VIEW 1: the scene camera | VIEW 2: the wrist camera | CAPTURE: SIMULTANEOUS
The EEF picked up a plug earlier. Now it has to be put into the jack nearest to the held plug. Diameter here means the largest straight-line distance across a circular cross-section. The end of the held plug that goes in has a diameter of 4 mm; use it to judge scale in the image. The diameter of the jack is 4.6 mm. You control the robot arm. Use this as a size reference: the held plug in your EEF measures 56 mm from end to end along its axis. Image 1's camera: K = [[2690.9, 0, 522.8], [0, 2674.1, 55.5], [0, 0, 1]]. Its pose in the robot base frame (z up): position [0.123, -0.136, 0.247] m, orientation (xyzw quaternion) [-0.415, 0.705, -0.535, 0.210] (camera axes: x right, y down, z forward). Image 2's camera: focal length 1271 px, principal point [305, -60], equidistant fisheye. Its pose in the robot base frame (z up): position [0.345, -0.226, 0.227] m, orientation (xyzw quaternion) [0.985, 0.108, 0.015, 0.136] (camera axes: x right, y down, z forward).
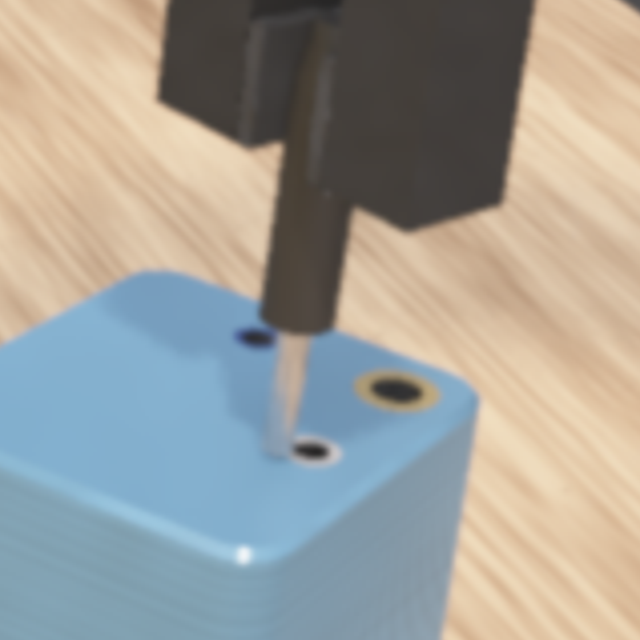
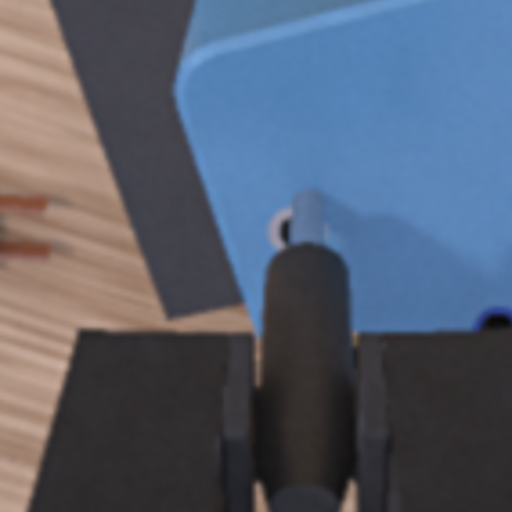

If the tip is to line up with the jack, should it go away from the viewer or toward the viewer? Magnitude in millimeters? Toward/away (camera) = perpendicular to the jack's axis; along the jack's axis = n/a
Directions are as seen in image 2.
Away, 4.6 mm

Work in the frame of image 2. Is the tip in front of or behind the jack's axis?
In front

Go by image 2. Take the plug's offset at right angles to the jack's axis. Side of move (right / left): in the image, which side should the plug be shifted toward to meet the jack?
Left

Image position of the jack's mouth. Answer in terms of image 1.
[311, 451]

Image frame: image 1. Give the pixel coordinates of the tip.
[277, 452]

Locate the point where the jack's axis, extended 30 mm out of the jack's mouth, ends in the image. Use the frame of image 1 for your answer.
[343, 227]

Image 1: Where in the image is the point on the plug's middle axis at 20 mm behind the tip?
[299, 303]

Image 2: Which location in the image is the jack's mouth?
[297, 231]

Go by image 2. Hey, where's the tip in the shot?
[308, 201]

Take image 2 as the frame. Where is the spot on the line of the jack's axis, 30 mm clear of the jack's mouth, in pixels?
[295, 370]

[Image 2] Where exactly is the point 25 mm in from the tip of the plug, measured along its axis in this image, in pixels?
[306, 313]

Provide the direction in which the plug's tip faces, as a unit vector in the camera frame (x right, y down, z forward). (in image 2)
[0.01, -0.28, 0.96]

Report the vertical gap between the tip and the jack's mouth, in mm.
0.6 mm

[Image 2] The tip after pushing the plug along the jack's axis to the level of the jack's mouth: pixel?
[308, 199]

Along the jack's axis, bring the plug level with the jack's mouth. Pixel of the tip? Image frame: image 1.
[276, 456]
